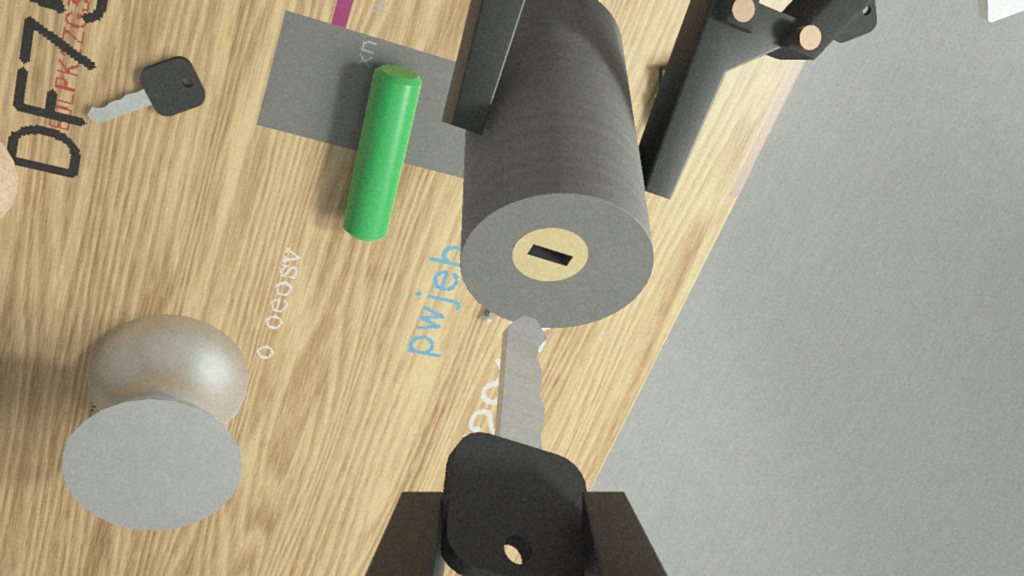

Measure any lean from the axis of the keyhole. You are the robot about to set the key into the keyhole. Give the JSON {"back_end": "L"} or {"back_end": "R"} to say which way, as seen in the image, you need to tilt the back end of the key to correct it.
{"back_end": "R"}
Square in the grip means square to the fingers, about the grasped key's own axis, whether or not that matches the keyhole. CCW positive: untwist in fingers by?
+24°
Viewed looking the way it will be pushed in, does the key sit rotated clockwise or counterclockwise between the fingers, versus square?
clockwise
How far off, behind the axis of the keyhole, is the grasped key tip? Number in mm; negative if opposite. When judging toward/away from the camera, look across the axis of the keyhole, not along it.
-2.4
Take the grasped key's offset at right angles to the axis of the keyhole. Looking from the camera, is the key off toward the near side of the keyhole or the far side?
Near side
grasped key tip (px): [526, 321]
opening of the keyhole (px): [550, 255]
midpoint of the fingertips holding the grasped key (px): [513, 529]
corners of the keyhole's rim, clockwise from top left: [533, 243], [573, 256], [566, 266], [526, 254]
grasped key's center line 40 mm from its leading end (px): [513, 552]
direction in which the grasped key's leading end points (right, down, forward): [0.05, -0.73, 0.68]
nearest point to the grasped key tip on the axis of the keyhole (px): [553, 330]
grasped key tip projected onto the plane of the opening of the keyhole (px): [525, 246]
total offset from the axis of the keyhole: 4.9 mm
